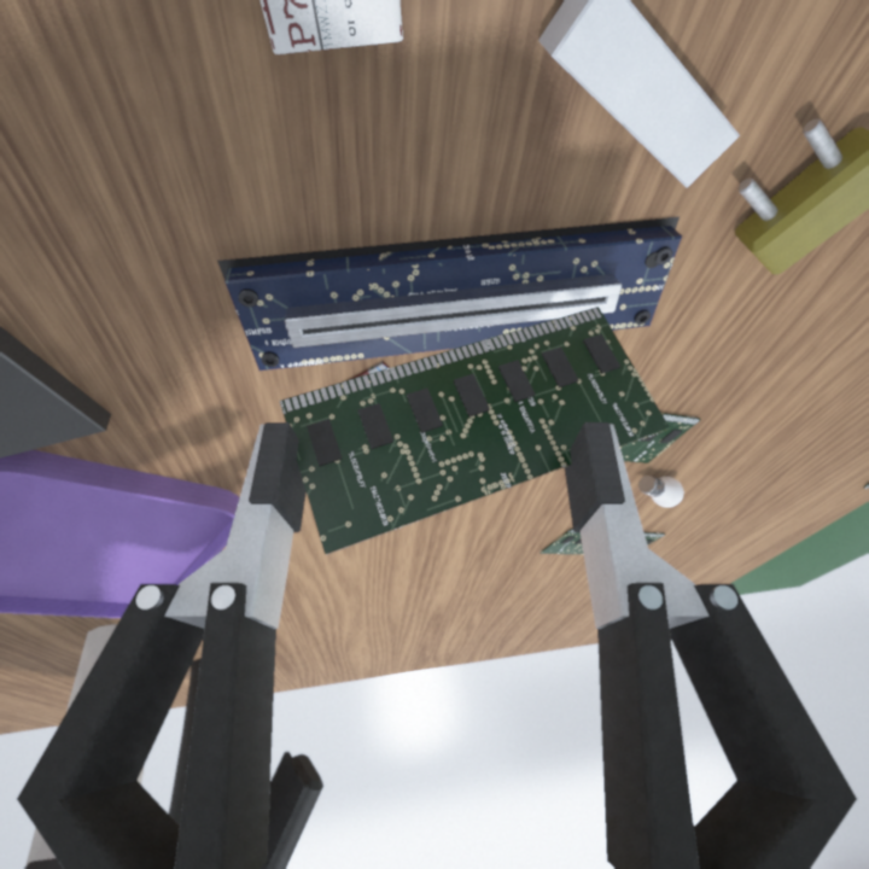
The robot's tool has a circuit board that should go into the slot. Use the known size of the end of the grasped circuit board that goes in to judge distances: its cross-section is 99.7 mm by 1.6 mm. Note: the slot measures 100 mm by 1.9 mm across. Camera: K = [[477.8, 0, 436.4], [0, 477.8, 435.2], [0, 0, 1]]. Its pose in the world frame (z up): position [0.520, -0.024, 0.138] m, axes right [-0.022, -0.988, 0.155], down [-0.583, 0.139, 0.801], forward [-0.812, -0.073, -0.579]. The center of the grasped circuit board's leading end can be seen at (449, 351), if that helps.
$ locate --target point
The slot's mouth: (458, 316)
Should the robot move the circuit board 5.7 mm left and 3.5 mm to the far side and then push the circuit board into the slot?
No. That move goes the wrong way. Tilt the circuit board's tail end 7° left and 24° to the near side, pivoting on its leading end. Shift the circuit board 5.7 mm right and 3.5 mm to the far side. Then guide it straight in.
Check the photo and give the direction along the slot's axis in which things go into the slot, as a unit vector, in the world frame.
[-0.12, 0.00, -0.99]
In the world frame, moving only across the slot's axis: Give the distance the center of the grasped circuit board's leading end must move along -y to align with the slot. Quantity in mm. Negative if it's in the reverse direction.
6.4
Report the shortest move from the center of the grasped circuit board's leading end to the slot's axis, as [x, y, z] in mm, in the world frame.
[-2.1, -6.4, 0.2]
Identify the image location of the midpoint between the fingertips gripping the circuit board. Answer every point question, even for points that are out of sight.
(436, 443)
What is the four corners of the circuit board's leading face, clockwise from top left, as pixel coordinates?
(288, 397), (591, 307), (589, 311), (289, 399)
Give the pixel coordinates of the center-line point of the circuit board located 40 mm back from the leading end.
(504, 474)
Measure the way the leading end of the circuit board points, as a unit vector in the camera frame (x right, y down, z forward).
[-0.36, -0.88, 0.32]
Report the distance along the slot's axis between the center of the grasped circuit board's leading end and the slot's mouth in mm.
20.0 mm
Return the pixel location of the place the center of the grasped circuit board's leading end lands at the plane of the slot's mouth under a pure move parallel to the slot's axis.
(438, 313)
